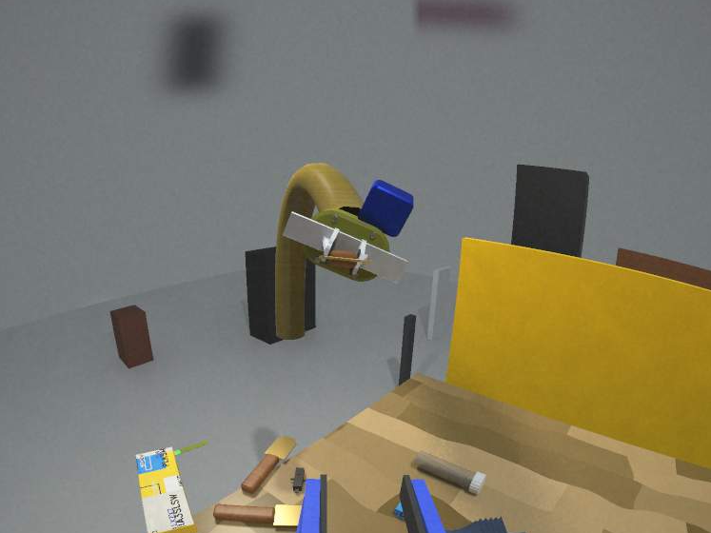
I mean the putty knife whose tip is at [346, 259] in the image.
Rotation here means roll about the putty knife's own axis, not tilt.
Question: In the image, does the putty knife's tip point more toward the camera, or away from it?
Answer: toward
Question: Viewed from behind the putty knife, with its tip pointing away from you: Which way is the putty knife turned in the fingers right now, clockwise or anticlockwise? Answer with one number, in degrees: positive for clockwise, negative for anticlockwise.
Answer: 17.6
